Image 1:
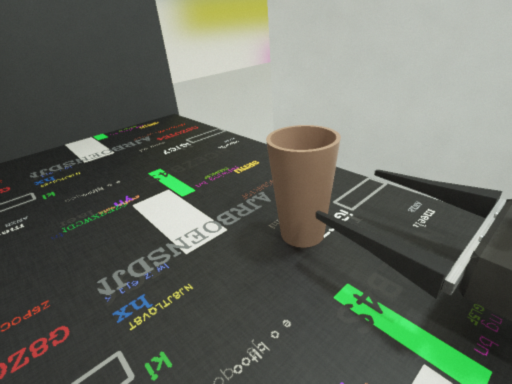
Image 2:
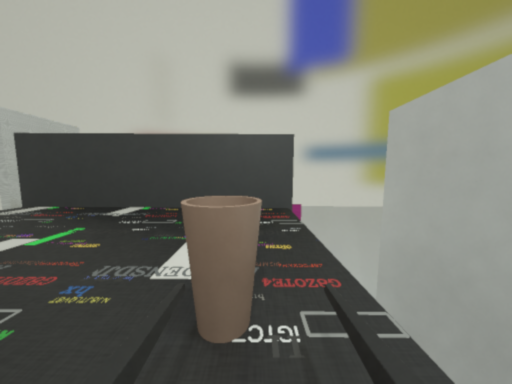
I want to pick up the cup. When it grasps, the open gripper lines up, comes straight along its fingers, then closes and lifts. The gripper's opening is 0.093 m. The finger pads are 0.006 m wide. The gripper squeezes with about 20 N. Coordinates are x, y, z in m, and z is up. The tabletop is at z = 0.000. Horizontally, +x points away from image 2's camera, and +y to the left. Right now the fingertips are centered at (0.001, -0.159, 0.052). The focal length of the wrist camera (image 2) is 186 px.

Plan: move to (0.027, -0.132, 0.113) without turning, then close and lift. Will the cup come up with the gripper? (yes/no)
no
